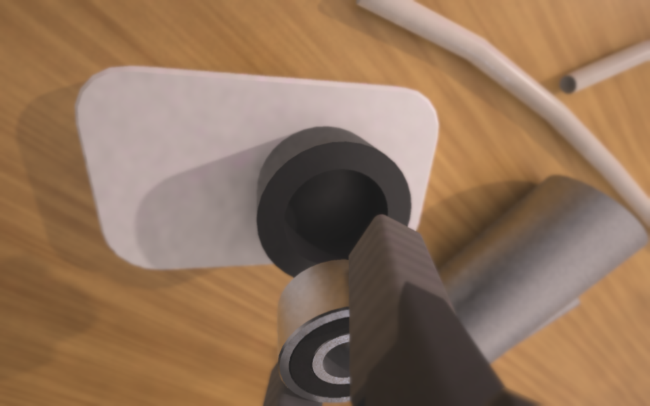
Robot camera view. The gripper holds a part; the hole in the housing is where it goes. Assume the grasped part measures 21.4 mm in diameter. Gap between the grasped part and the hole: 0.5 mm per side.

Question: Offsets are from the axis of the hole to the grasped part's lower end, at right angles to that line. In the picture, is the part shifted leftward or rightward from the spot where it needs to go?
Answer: It's shifted leftward.
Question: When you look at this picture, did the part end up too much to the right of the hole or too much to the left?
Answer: left
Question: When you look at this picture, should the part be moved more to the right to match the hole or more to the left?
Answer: right
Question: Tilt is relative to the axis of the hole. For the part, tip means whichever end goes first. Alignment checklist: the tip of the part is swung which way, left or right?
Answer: right
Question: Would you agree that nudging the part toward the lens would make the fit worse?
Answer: No
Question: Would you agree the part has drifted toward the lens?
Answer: No
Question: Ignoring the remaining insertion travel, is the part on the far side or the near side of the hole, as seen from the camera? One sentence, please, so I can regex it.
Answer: It is on the far side.
